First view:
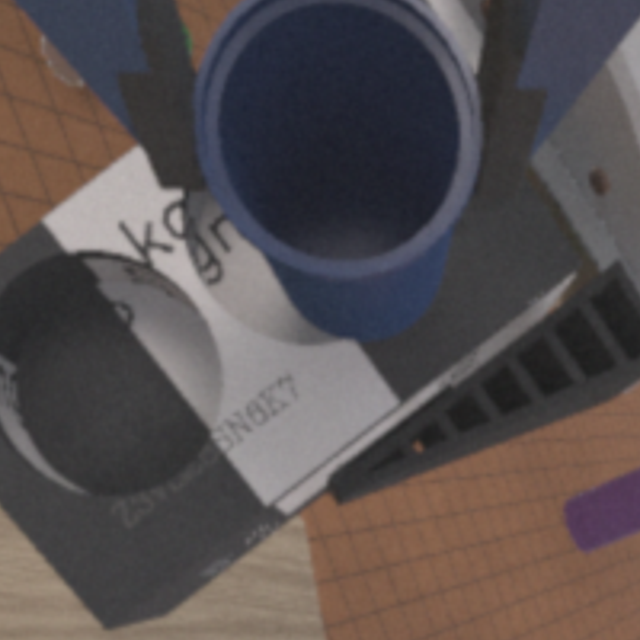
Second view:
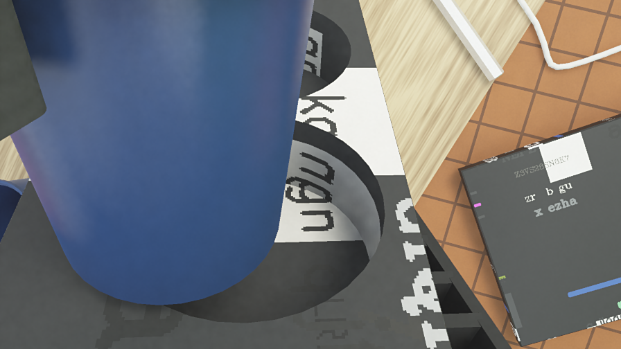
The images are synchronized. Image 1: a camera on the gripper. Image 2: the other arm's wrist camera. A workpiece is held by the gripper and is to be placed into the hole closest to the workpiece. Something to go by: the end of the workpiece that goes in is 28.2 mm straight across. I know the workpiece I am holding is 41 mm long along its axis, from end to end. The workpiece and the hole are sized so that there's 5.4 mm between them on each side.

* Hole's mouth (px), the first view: [302, 221]
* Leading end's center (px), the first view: [359, 253]
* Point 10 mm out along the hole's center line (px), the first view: [298, 197]
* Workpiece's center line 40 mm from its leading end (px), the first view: [339, 128]
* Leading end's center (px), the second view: [175, 213]
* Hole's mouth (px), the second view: [249, 199]
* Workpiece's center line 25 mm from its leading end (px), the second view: [154, 48]
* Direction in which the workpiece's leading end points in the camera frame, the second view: [-0.10, 0.72, 0.68]
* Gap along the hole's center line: 0.2 cm
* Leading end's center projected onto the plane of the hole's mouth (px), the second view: [177, 224]
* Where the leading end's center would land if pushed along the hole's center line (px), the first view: [359, 257]
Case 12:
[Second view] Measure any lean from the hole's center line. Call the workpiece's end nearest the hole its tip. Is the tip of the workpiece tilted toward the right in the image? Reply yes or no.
no
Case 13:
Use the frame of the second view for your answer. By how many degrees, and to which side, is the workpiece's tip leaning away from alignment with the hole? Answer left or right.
4 degrees, left
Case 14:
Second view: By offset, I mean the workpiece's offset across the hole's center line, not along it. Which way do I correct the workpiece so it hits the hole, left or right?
right
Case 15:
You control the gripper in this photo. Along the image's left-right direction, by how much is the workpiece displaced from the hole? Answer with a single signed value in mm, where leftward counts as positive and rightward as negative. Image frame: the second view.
+10 mm
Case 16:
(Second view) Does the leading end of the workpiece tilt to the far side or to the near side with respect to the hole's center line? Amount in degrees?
Near side, 1 degree
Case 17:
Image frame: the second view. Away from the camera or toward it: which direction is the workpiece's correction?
Away from the camera.
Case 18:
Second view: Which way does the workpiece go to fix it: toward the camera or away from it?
Away from the camera, 2 mm.
